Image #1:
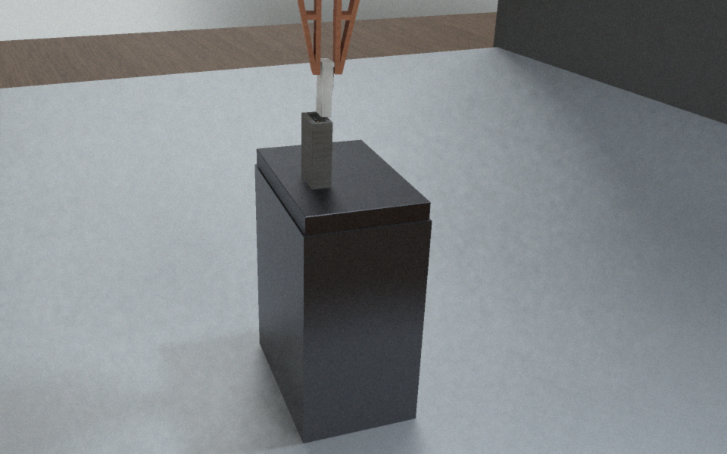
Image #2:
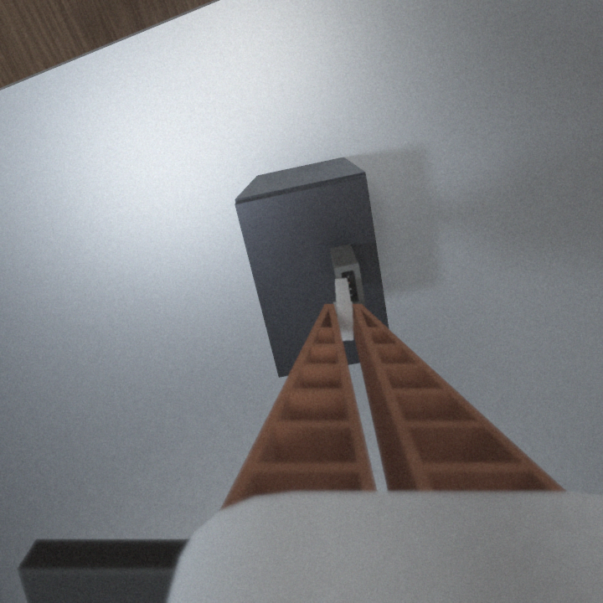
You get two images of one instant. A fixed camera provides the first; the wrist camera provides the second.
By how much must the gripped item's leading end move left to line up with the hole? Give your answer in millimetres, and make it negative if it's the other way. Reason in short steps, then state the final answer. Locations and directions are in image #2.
Leading end at (341, 293), hole at (350, 287)
Gap along the axis ≈ 0.8 mm
Pushed straight in, it lands at (341, 292)
Its miss has a component of 9.8 px left
Scale that way ≈ 2.23 px/mm
Offset = 9.8 / 2.23 = 4.4 mm
Final answer: -4.4
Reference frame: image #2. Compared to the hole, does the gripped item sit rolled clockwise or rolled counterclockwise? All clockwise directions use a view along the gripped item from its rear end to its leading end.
clockwise
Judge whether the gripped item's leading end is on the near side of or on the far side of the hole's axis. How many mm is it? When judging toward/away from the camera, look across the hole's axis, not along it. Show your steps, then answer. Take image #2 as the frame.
Image #2: leading end at (341, 293), hole at (350, 287)
Image #1: leading end at (323, 114), hole at (316, 117)
Let g be the gap along the axis, d the offset away from image #2's camera, and s the offset to the right in image #2
s ≈ -4.4 mm
In image #2 it looks 1.7 mm out along the axis: 0.34 g + 0.94 d + 0.03 s = 1.7
In image #1 it looks 1.7 mm out along the axis: 0.96 g + 0.27 d - 0.11 s = 1.7
Solving: g = 0.8 mm, d = 1.7 mm
Final answer: 1.7 mm to the far side
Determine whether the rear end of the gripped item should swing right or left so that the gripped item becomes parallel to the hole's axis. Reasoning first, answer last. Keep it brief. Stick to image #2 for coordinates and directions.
Leading end at (341, 293)
20 mm back along its center line: (344, 313)
If it were straight, that would be at (345, 310)
The difference has a component of 2.5 px left
At about 2.44 px/mm, that's 2.5 / 2.44 = 1.0 mm
Its rear end leans asin(1.0 / 20) = 3° that way, so its leading end points right
Final answer: right
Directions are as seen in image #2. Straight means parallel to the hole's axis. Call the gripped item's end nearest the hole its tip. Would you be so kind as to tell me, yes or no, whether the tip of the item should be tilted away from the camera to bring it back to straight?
Yes
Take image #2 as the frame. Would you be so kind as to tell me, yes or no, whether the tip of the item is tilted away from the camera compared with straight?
No
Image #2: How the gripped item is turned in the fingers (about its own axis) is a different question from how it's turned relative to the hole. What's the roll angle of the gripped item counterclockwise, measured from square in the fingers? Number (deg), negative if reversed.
5
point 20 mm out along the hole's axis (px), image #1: (317, 79)
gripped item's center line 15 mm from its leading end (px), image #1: (324, 85)
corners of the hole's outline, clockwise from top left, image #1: (307, 113), (317, 112), (326, 121), (315, 122)
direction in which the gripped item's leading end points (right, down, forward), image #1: [-0.05, 0.94, 0.34]
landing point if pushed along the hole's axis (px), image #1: (323, 115)
